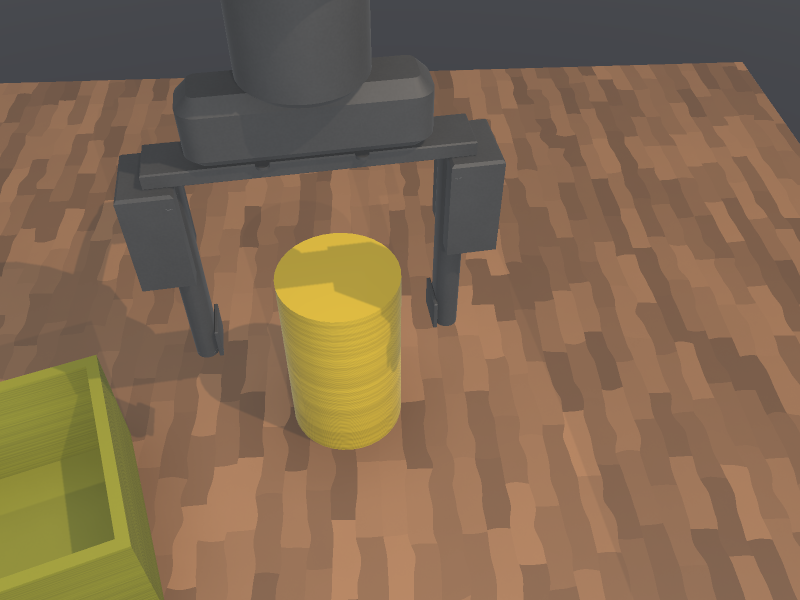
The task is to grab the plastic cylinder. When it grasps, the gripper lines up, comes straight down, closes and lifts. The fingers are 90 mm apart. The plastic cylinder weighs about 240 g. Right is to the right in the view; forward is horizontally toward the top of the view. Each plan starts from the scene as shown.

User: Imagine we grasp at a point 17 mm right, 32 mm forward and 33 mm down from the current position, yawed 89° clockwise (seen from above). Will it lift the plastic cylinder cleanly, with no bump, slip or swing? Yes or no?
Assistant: Yes

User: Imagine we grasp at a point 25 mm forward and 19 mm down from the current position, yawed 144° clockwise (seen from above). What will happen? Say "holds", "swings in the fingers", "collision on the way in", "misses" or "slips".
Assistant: holds

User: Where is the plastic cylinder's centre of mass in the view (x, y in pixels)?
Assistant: [343, 345]

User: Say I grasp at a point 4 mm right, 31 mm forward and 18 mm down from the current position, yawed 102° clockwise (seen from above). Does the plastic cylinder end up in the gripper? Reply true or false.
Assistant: true

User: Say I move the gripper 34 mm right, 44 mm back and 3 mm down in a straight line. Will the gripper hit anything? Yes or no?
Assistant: No

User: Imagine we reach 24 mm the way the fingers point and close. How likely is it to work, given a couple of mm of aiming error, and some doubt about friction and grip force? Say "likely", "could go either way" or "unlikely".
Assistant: unlikely

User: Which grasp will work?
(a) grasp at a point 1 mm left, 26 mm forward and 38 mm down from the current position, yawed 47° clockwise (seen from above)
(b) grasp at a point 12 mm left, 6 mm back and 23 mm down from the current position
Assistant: (a)

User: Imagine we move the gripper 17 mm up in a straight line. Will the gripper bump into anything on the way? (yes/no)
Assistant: no
